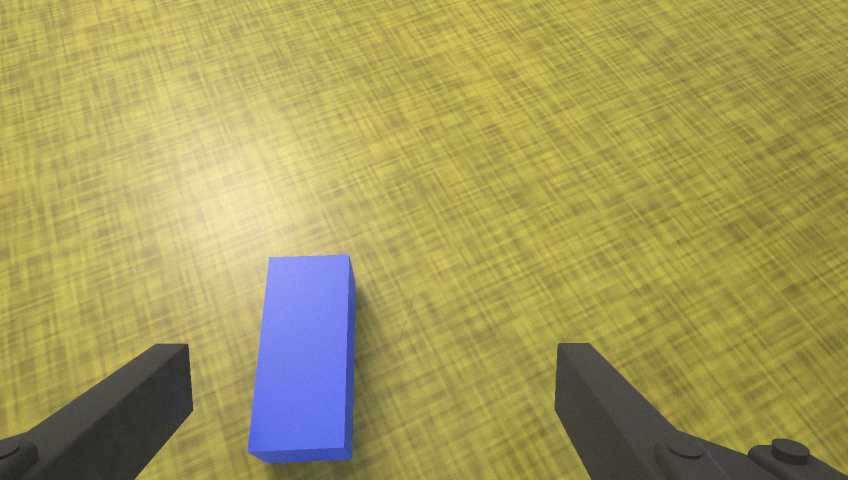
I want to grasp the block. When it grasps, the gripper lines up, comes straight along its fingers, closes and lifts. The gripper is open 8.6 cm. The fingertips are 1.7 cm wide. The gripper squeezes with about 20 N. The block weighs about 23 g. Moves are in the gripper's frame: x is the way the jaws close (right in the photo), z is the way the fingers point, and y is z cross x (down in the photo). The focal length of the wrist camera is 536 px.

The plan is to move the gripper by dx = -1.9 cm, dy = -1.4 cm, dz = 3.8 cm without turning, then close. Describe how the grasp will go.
It's held firmly, and lifts cleanly.
